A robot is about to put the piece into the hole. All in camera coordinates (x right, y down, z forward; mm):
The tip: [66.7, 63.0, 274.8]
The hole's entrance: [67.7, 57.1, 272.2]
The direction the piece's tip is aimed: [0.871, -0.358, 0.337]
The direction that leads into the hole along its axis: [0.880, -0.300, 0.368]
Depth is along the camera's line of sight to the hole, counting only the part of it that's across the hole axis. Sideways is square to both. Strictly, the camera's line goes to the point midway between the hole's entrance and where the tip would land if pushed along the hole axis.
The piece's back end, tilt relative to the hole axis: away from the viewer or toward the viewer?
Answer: away
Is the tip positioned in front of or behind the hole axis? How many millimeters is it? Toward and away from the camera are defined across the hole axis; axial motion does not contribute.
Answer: 4.9 mm behind
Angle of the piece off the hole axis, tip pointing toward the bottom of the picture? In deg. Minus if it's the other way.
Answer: -3
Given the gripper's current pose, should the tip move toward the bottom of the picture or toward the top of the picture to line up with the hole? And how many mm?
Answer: 3.9 mm up
